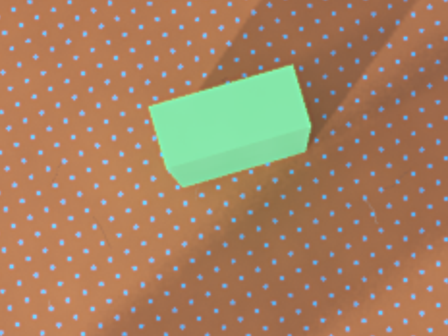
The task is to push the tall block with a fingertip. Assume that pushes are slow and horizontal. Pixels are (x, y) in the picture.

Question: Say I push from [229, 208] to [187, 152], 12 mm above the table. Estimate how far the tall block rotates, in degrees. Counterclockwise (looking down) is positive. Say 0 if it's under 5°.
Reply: -38
